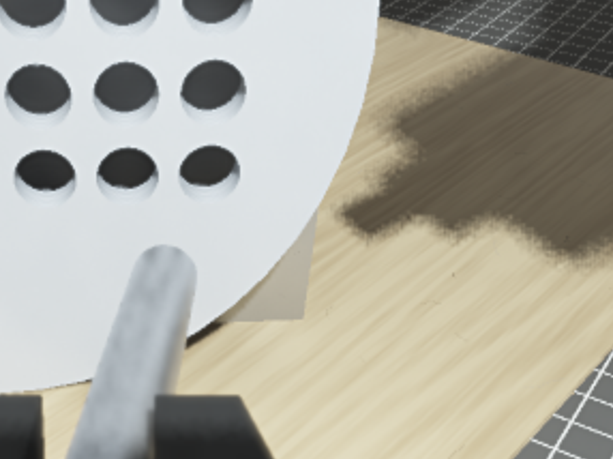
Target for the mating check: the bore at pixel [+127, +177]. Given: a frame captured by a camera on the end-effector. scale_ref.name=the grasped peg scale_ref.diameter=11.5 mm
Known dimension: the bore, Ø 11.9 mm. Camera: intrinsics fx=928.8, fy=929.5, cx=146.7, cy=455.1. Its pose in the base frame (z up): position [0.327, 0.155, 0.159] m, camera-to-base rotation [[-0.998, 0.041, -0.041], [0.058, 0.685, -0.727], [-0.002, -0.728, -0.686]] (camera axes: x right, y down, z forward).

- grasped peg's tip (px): (164, 276)
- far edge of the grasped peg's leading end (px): (166, 307)
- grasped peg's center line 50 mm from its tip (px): (126, 417)
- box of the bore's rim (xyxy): [96, 147, 158, 205]
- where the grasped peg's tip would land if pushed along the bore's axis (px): (155, 205)

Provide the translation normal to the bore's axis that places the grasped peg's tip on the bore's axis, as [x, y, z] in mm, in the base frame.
[5.3, 0.0, 6.0]

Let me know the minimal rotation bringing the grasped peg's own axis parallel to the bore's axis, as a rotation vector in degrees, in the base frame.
[-11, 0, 10]

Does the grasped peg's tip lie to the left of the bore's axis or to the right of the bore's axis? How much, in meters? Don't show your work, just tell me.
right, 0.0047 m

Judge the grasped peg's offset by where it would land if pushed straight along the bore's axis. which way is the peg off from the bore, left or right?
right

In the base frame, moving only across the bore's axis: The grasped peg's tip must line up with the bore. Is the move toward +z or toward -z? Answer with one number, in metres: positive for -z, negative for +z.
-0.0060

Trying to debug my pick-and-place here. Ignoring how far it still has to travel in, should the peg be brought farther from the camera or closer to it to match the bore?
Closer

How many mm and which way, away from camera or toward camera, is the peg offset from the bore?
6.5 mm away from the camera.

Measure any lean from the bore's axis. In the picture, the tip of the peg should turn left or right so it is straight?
left

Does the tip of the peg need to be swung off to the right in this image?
No.

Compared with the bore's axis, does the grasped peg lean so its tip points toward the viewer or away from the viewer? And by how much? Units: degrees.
away, 12°

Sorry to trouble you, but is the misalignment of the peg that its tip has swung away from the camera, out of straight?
Yes
